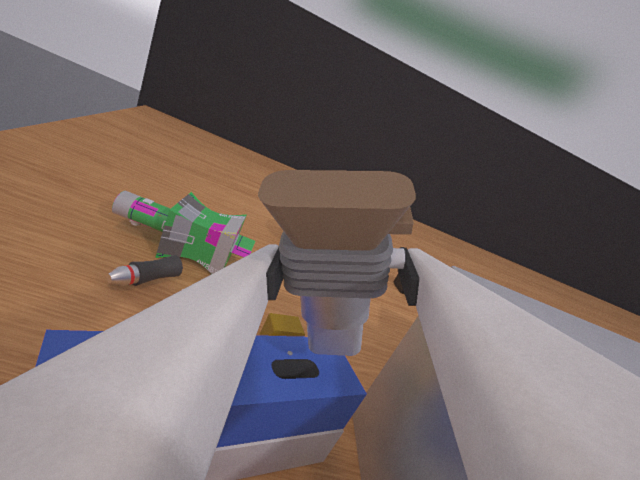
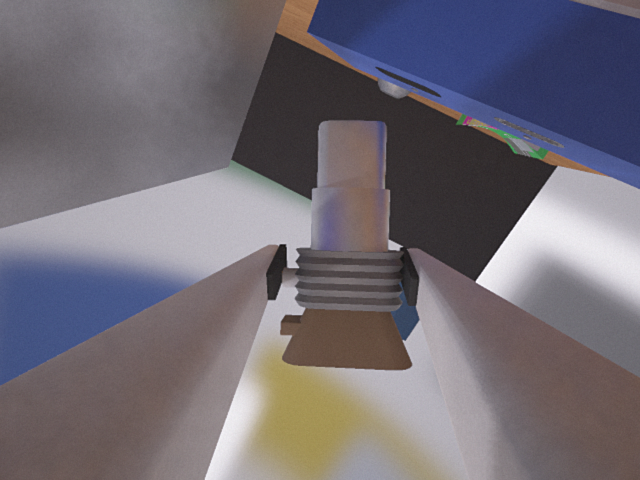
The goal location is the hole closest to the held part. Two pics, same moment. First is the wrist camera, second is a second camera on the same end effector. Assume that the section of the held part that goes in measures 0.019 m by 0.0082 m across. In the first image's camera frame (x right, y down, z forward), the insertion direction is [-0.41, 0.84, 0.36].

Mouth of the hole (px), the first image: [296, 368]
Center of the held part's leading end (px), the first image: [334, 345]
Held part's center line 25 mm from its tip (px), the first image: [335, 300]
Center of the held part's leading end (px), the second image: [352, 124]
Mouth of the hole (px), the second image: [407, 81]
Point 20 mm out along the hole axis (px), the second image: [372, 151]
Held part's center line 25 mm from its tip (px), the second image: [350, 213]
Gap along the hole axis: 15.9 mm
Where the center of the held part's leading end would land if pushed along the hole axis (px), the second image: [379, 67]
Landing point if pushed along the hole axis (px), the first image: [316, 376]
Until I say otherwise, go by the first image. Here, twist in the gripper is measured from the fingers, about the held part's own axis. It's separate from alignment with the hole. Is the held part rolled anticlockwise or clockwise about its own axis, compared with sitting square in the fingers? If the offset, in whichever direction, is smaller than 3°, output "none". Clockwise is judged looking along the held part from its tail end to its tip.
none
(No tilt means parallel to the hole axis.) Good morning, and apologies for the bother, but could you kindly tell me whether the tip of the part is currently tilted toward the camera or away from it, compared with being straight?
Away
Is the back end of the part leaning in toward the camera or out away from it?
toward
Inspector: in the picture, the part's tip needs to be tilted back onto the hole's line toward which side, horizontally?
Left
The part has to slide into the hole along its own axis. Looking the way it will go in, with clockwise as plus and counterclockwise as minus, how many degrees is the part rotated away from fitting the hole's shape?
+26°
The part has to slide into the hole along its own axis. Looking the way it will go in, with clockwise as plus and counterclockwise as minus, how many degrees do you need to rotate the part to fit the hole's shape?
-26°
